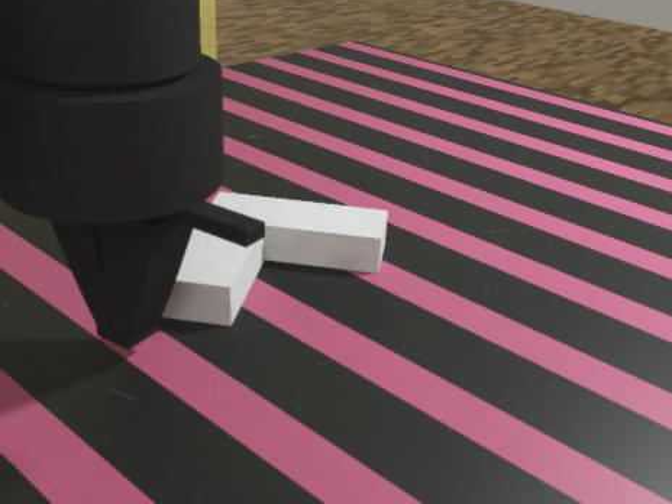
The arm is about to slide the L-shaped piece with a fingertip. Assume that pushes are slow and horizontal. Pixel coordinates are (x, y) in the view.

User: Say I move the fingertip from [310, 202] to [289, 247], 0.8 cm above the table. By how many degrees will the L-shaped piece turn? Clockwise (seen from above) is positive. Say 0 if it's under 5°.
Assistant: 25
